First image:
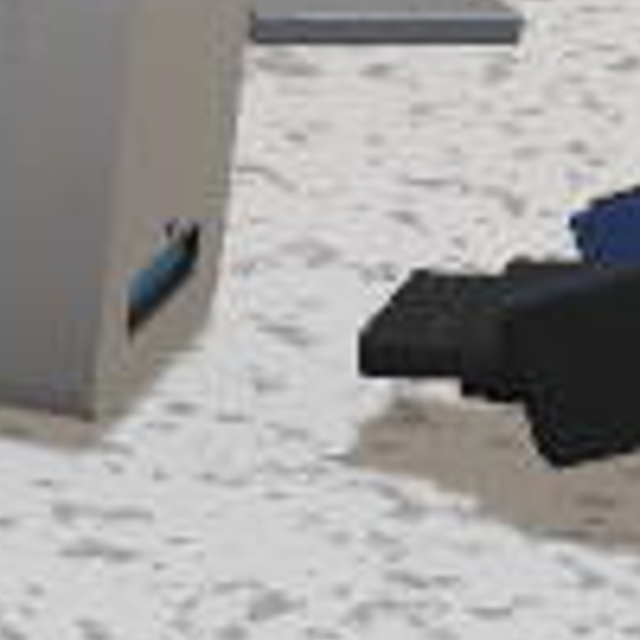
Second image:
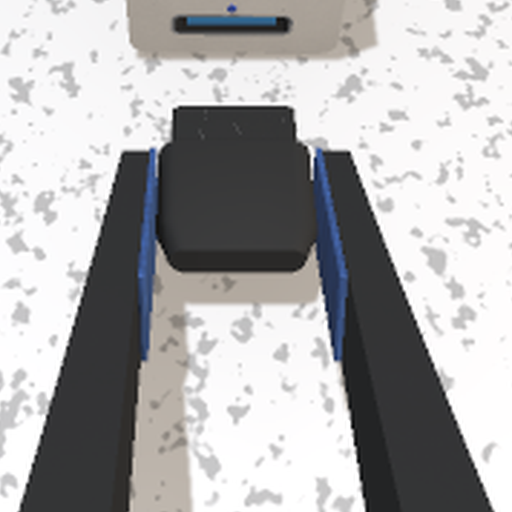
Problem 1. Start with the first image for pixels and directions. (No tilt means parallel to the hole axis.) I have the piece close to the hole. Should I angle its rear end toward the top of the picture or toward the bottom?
Bottom
